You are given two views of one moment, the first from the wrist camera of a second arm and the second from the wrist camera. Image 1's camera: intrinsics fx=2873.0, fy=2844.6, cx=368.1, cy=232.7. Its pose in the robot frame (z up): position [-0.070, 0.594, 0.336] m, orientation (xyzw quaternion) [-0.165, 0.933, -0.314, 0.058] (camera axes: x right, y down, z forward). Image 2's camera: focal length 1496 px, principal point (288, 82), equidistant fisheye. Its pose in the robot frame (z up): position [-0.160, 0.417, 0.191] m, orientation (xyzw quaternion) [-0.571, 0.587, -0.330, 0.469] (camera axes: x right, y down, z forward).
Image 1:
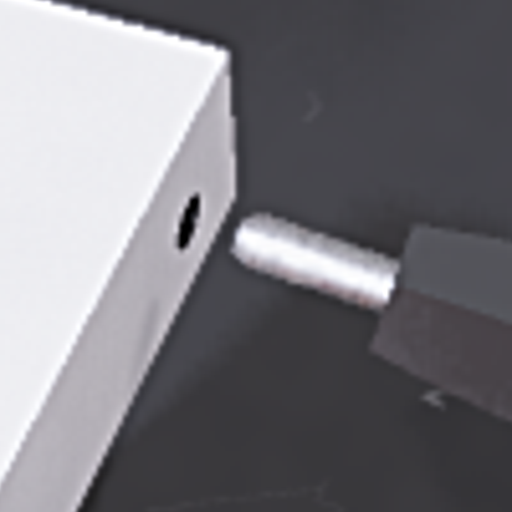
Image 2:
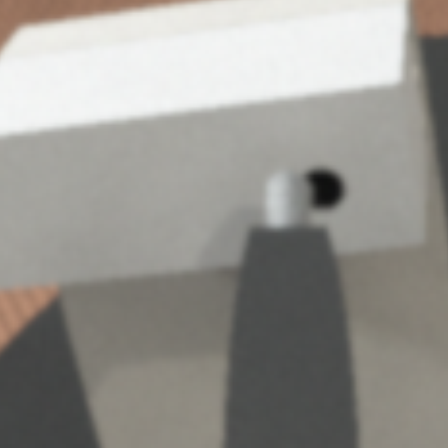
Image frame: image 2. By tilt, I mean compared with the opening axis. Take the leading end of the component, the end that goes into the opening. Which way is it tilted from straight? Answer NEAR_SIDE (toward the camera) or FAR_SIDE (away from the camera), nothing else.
NEAR_SIDE

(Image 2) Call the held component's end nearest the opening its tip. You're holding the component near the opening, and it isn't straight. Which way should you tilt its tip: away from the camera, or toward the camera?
away

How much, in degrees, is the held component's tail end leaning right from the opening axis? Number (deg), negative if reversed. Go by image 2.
7

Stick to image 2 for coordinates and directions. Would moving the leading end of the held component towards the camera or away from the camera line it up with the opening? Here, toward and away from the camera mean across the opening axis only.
Away

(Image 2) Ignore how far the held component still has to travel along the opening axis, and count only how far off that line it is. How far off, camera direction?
3 mm too close to the camera.
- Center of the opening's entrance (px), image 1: (188, 222)
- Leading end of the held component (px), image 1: (239, 234)
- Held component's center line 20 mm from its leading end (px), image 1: (439, 303)
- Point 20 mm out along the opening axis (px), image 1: (383, 279)
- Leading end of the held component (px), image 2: (288, 182)
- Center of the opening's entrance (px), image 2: (321, 189)
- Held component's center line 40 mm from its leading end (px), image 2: (290, 418)
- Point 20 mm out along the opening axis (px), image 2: (308, 266)
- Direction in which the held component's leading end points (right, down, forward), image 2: [-0.01, -0.52, 0.86]
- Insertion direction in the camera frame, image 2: [0.09, -0.36, 0.93]
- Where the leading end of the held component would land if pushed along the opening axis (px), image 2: (293, 159)
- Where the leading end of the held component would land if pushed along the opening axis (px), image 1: (175, 215)
